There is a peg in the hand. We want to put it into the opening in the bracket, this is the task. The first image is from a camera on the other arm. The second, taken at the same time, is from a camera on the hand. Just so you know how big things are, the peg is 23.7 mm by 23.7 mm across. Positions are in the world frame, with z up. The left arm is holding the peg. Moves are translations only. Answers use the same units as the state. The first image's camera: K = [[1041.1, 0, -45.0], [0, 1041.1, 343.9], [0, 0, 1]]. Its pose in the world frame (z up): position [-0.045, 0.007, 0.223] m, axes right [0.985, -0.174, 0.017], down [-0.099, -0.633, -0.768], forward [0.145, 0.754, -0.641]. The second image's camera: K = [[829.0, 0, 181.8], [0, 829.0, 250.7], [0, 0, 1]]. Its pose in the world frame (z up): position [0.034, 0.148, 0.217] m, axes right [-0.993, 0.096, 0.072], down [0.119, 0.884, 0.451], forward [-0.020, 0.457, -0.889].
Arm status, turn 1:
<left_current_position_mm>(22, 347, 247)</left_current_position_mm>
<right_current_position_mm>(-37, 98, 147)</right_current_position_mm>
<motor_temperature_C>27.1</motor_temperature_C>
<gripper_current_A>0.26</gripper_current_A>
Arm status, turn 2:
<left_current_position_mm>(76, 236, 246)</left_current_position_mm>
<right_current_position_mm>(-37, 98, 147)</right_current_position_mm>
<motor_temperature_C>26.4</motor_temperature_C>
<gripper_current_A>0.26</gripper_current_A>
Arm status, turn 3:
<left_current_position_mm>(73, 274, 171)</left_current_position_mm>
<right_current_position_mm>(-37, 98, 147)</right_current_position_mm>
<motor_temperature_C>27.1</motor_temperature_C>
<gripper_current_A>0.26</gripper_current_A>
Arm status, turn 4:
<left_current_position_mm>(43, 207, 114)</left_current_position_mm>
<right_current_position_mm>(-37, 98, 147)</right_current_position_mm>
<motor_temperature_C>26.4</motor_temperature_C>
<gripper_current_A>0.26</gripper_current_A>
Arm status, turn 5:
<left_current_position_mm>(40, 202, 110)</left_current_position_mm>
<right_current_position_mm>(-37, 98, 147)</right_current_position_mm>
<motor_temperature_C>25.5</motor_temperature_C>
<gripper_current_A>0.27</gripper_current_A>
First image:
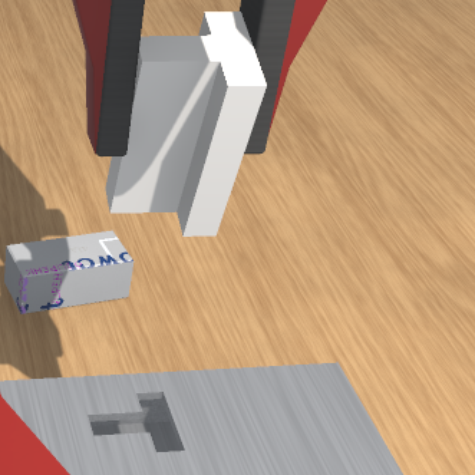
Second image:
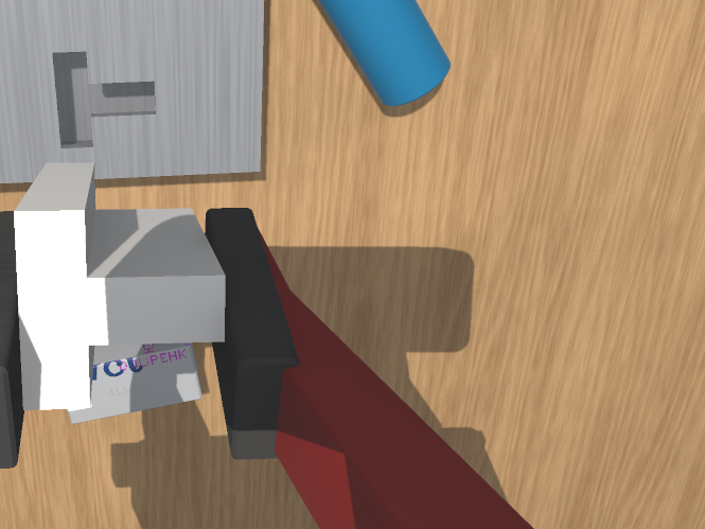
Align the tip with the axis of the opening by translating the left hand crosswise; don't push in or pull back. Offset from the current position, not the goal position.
(3, -2, 0)
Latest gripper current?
0.27 A
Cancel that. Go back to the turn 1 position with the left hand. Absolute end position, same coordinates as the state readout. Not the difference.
(22, 347, 247)
